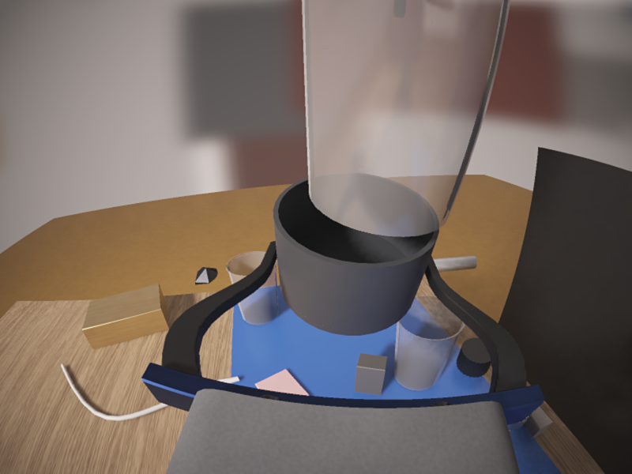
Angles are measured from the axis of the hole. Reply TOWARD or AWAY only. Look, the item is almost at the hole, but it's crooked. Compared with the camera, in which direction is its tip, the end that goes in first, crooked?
TOWARD
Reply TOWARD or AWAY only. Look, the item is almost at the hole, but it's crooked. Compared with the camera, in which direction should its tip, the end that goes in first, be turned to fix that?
AWAY
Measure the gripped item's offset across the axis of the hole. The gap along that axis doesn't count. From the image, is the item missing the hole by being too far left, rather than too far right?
No
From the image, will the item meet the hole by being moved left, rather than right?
Yes
